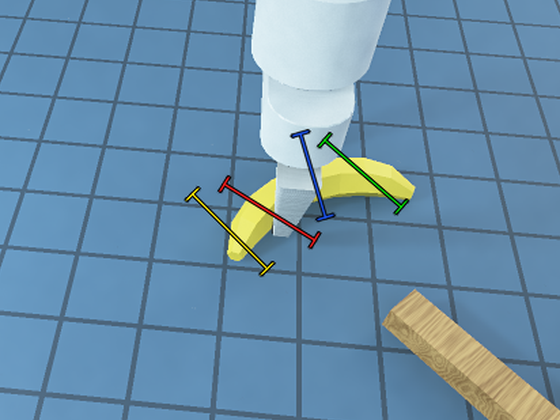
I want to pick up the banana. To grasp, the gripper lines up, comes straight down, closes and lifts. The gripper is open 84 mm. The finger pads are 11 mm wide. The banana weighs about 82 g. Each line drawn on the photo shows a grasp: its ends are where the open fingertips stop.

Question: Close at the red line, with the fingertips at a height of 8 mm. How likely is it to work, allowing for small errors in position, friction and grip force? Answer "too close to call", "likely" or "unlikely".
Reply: likely
